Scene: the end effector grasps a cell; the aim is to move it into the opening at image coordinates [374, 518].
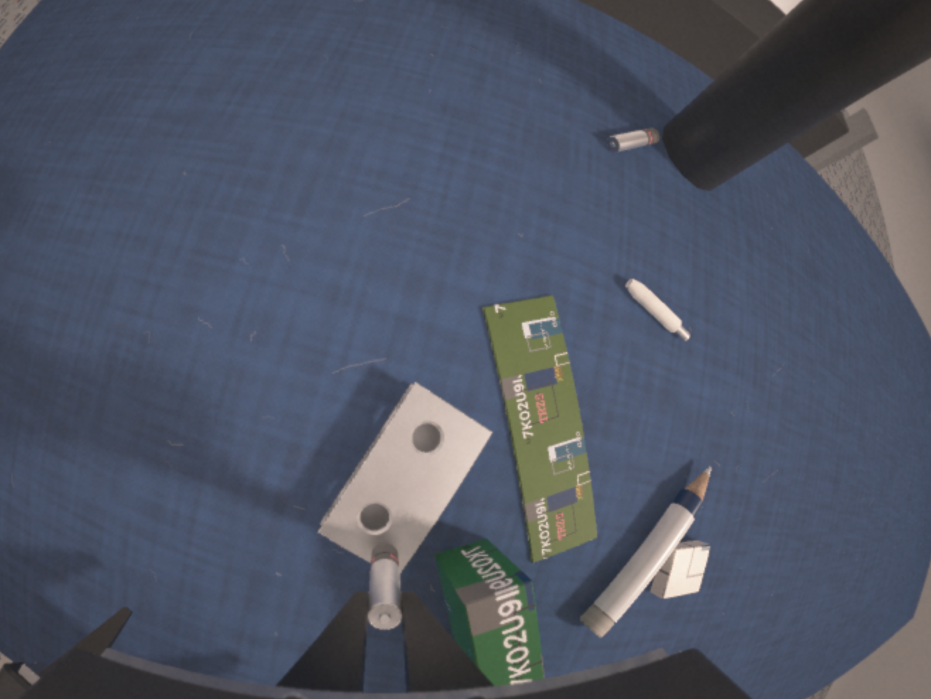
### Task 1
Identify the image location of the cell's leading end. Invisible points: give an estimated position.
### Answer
(384, 554)
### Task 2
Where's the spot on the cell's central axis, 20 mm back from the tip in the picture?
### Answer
(384, 578)
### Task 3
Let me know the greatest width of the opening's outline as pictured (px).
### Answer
30
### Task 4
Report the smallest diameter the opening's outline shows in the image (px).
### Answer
28
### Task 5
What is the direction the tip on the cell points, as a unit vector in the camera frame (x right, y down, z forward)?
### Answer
[0.00, 0.00, 1.00]
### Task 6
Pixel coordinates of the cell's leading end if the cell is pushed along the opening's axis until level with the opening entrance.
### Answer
(384, 552)
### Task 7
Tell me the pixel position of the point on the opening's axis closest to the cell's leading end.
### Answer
(375, 519)
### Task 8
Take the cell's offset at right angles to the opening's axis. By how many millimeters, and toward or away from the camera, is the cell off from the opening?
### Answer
15 mm away from the camera.
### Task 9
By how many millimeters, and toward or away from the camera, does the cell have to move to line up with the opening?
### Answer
15 mm toward the camera.
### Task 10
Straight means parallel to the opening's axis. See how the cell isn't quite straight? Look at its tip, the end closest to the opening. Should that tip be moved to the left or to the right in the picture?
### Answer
Left
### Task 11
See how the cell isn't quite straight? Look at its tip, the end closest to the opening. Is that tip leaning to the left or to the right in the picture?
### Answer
Right
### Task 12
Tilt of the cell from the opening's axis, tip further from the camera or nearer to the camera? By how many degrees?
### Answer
5 degrees nearer
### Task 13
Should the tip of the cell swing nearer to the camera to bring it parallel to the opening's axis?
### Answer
No
